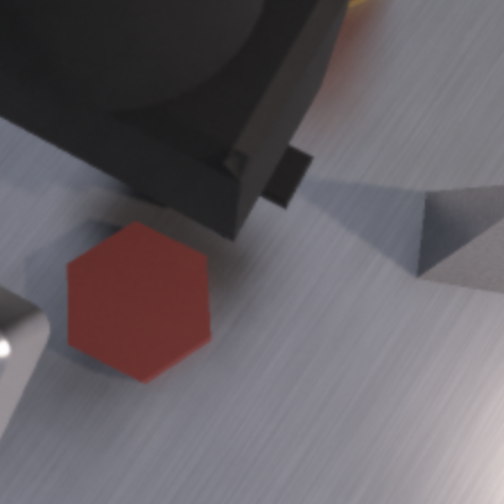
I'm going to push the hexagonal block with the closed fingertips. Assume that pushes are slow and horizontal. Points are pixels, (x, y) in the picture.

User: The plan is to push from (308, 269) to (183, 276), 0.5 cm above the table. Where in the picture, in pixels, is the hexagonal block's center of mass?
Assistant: (140, 303)

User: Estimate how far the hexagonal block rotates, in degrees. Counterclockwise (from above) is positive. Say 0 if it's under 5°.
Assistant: 25
